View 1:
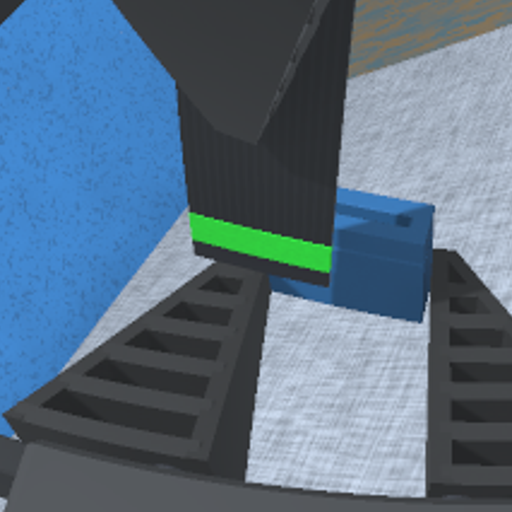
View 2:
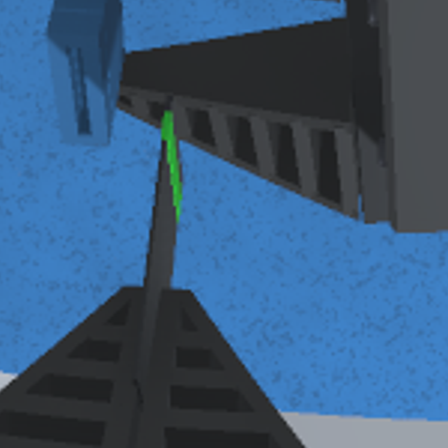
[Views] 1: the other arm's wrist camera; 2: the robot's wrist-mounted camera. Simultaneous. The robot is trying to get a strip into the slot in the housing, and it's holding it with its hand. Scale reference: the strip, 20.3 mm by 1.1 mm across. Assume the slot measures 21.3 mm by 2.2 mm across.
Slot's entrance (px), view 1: (344, 208)
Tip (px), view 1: (261, 269)
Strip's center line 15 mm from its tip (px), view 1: (259, 206)
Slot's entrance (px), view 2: (78, 93)
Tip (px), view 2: (175, 139)
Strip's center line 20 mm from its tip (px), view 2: (164, 229)
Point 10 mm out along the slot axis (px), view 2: (69, 140)
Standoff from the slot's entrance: 1.7 mm
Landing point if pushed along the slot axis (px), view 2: (176, 131)
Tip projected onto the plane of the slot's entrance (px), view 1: (262, 275)
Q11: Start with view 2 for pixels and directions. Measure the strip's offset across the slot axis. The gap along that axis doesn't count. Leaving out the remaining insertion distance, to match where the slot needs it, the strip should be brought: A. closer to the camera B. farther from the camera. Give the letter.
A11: A
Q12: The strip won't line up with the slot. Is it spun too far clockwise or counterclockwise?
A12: It's spun 4.4° too far counterclockwise.
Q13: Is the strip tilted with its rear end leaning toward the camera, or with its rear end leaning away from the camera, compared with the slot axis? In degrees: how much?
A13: 6.1 degrees toward
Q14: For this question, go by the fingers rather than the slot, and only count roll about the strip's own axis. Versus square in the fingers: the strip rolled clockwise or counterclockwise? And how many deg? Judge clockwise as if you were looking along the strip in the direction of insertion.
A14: 4.3 degrees counterclockwise
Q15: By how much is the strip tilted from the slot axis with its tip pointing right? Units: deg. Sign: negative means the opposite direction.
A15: 1.1
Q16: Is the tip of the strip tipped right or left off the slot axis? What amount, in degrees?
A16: 1.1 degrees right
